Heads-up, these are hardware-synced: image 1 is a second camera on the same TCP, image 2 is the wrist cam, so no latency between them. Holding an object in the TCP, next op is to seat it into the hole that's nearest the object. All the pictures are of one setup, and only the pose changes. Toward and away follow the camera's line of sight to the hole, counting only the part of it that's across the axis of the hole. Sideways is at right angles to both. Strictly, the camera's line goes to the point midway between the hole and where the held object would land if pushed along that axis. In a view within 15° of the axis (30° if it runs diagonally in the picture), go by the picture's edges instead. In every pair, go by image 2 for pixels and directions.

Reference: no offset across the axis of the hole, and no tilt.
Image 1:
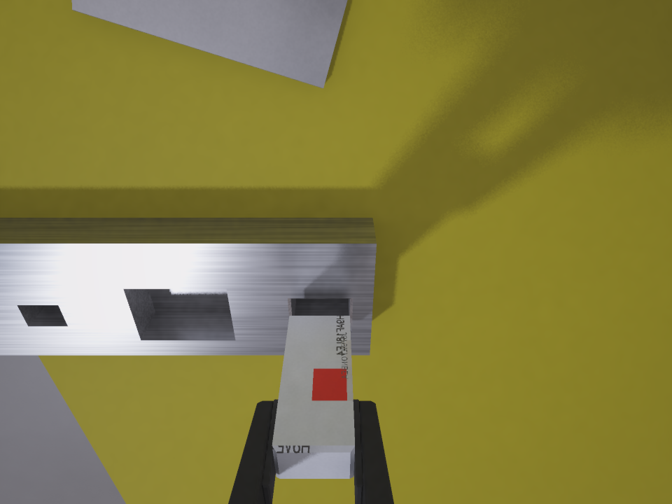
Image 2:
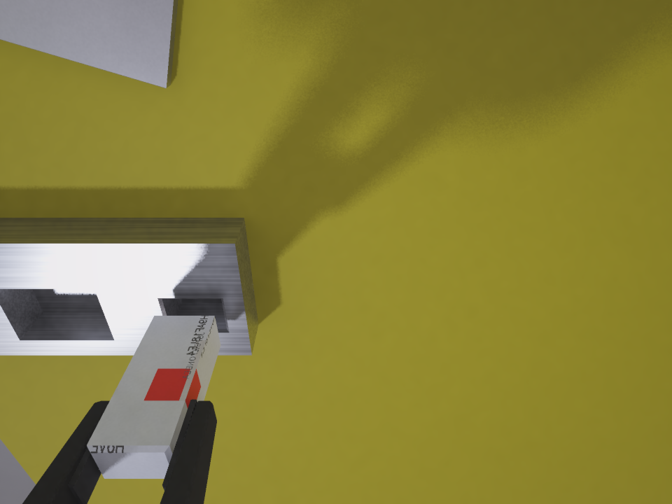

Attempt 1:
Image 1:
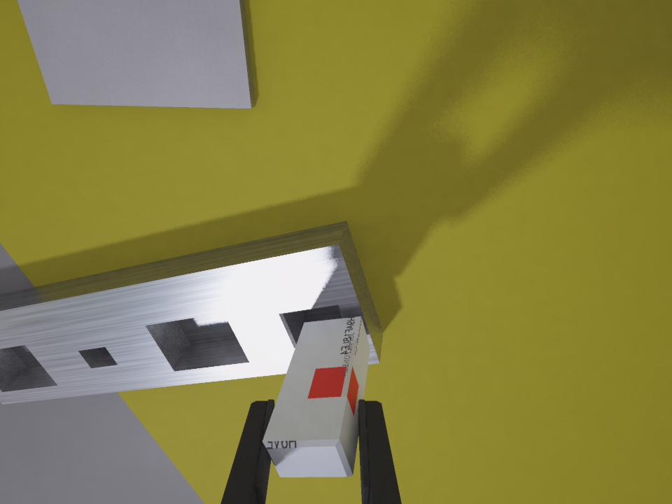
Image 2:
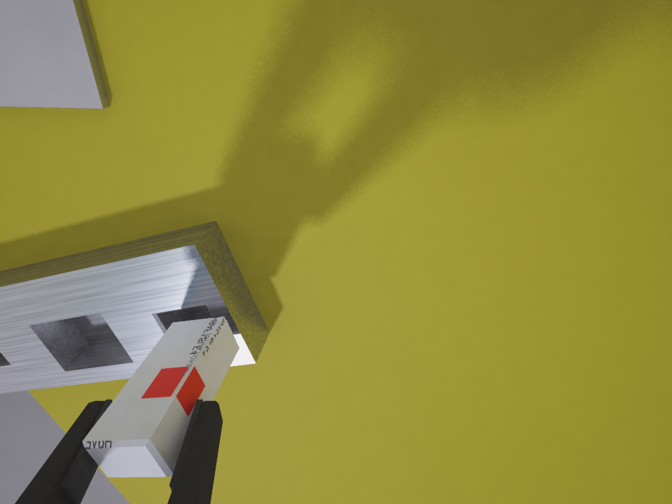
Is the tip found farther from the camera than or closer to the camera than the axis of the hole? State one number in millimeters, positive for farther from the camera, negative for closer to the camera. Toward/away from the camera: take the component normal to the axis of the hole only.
-5.7

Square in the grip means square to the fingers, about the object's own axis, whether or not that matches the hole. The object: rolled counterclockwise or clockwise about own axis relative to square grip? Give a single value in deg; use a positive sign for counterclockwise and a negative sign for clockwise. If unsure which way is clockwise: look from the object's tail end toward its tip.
15

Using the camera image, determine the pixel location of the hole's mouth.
(188, 327)

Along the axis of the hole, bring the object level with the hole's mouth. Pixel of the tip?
(210, 327)

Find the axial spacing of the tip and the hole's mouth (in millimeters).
2.9 mm
